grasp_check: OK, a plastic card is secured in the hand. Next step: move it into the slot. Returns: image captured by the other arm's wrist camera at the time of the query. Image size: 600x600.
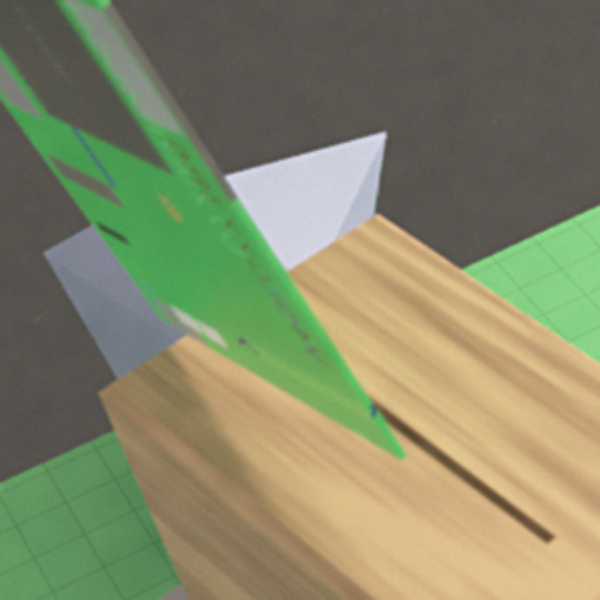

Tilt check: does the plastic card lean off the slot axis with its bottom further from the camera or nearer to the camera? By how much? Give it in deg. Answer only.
8° nearer
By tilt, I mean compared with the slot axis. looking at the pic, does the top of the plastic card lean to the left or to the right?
left
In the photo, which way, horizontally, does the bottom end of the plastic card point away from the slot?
Right
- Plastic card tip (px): (276, 384)
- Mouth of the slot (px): (398, 425)
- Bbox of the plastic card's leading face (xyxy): [168, 320, 401, 458]
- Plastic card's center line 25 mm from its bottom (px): (161, 219)
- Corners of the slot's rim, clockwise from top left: (261, 328), (270, 321), (552, 533), (542, 540)
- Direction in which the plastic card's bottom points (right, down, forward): [0.33, 0.66, 0.68]
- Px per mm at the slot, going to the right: 8.5
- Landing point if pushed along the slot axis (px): (291, 430)
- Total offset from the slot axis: 0.0128 m
